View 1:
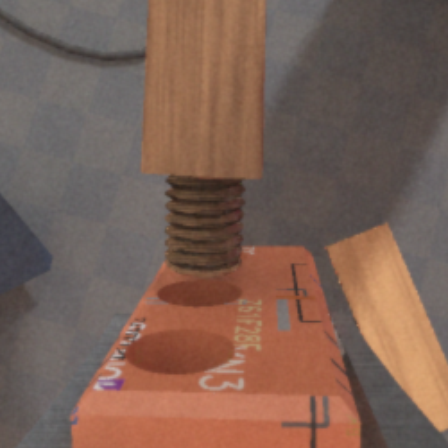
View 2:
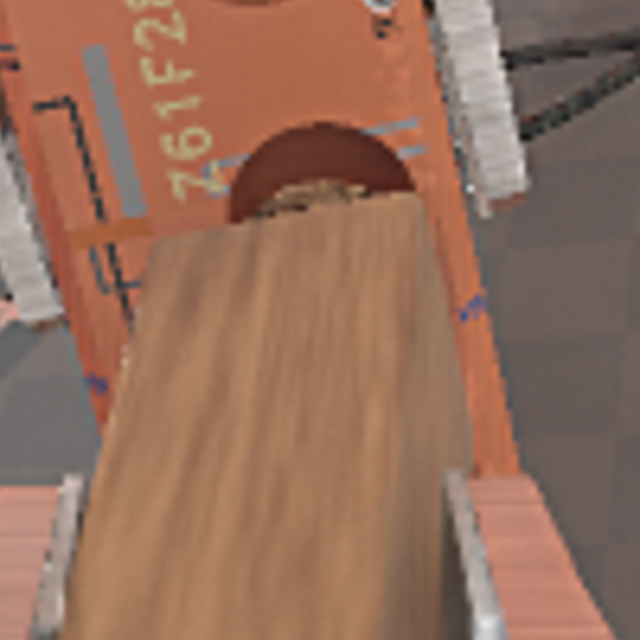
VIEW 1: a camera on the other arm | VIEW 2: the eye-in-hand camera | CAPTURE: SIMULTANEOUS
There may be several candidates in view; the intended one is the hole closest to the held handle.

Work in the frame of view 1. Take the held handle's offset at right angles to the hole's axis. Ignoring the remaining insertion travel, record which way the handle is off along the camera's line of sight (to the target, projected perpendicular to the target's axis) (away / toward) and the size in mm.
Away, 2.5 mm

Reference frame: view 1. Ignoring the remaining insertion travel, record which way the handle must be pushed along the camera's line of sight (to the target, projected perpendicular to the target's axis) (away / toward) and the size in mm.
Toward, 2.5 mm

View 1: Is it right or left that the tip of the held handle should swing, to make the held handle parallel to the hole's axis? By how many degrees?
right, 2°

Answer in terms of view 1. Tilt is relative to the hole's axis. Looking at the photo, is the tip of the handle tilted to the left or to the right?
To the left.

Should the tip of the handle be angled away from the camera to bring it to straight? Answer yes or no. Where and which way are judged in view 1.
no
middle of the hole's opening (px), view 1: [199, 292]
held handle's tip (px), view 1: [203, 264]
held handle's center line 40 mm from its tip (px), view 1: [209, 61]
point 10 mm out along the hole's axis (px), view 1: [199, 243]
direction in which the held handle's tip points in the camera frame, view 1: [-0.03, 0.96, 0.27]
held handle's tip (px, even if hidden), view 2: [324, 263]
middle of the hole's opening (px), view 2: [322, 214]
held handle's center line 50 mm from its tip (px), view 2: [288, 503]
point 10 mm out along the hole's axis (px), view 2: [325, 256]
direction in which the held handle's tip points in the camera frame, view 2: [0.11, -0.28, 0.95]
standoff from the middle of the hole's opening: 5.2 mm
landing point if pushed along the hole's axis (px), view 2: [323, 241]
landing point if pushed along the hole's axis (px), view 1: [203, 288]
